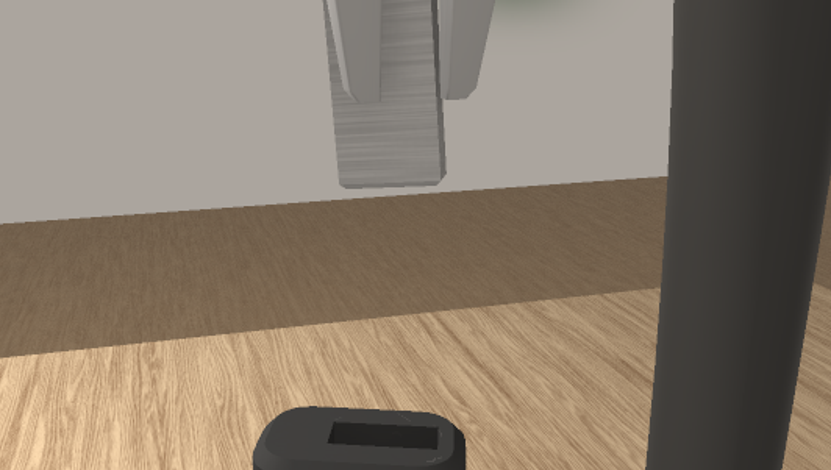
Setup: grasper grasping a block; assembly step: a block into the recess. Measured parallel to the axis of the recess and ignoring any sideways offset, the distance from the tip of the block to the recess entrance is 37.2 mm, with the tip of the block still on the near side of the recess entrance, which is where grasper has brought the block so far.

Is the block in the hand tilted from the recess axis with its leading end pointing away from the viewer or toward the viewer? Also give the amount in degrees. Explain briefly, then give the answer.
If it were straight, the block would be seen about 79° from end-on
It's seen about 80° from end-on
Its rear end leans 80 - 79 = 1° away from the viewer, so its leading end points toward the viewer
=> toward, 1 degree
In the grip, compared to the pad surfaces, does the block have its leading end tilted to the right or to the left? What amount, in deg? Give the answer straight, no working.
right, 4 degrees
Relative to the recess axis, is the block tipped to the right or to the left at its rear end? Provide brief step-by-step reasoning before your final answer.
Leading end at [393, 184]
20 mm back along its center line: [383, 48]
If it were straight, that would be at [394, 48]
The difference has a component of 11.0 px to the left
At about 6.9 px/mm, that's 11.0 / 6.9 = 1.6 mm
Its rear end leans asin(1.6 / 20) = 5° that way, so its leading end points to the right
=> left
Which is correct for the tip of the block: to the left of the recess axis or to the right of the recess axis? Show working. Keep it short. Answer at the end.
Leading end at [393, 184], recess at [383, 435]
Gap along the axis ≈ 37.2 mm
Pushed straight in, it lands at [391, 408]
Its miss has a component of 7.1 px to the right
Scale that way ≈ 6.29 px/mm
Offset = 7.1 / 6.29 = 1.1 mm
=> right
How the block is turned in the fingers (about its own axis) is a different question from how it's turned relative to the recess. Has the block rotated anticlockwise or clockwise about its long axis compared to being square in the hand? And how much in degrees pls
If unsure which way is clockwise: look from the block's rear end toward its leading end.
clockwise, 29 degrees
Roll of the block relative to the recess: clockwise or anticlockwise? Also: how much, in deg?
clockwise, 7 degrees
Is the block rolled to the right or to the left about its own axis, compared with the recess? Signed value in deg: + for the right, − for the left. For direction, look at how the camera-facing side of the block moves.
-7
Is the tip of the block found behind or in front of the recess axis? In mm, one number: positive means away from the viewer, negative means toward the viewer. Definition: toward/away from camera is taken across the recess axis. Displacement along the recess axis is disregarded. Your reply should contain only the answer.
9.3
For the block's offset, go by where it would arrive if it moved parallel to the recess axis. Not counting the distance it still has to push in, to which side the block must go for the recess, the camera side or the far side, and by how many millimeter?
To the camera side, 9.3 mm.
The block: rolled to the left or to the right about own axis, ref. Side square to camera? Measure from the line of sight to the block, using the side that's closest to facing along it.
left
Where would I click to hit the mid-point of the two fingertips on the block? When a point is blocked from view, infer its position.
[410, 99]
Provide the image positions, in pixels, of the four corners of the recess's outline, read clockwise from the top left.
[333, 421], [438, 427], [437, 449], [327, 443]
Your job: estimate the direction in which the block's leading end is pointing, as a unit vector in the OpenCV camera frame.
[0.08, 0.96, 0.27]
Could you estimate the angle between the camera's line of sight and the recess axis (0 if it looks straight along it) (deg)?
62 degrees
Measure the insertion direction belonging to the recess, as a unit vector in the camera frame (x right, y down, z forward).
[0.00, 0.96, 0.28]
